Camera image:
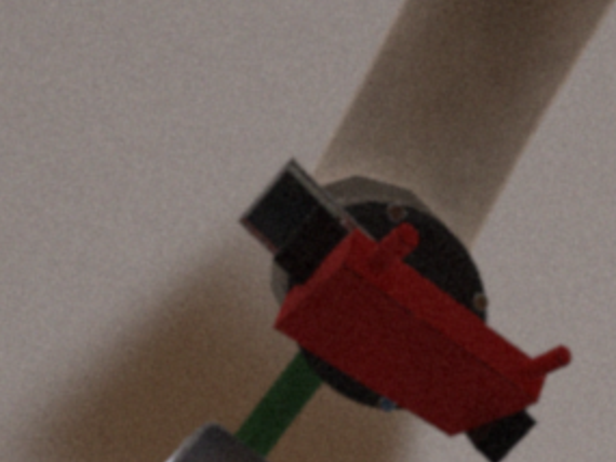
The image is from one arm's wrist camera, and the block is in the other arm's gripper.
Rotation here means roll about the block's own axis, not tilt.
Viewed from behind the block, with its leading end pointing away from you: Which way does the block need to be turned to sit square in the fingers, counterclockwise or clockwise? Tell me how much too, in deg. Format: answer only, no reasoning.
counterclockwise, 12°
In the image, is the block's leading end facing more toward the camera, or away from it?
toward
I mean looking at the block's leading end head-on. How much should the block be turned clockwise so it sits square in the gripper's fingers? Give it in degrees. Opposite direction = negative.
+12
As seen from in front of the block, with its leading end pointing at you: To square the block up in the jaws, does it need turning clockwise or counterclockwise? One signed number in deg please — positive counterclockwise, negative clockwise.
-12
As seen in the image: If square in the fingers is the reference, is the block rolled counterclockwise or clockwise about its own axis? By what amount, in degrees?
counterclockwise, 12°
